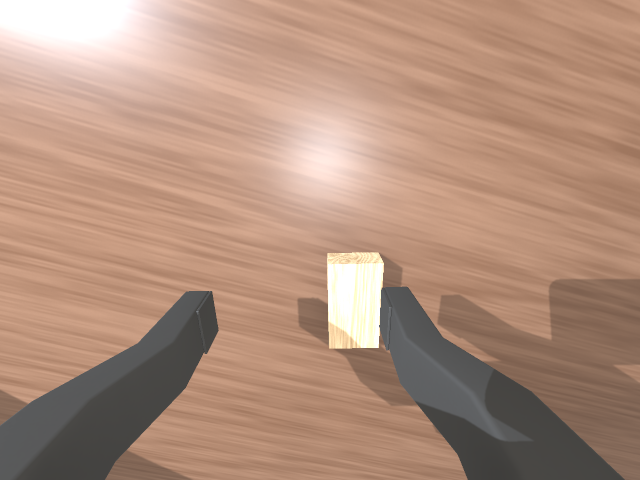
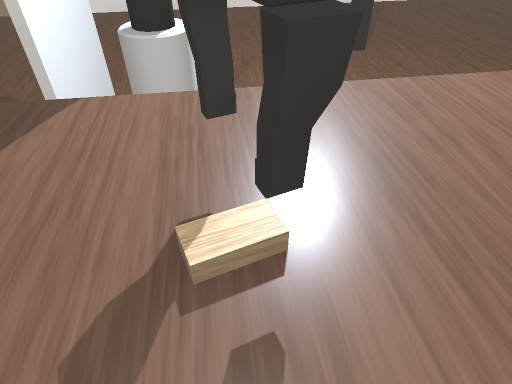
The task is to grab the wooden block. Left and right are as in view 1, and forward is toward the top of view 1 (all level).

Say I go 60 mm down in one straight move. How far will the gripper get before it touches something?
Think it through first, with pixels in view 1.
Path of the gripper's tip: (297, 309) to (304, 252)
Height above the table: 43 mm to -16 mm
After 30 mm, a finger hits the wooden block at (369, 263).
Answer: About 30 mm
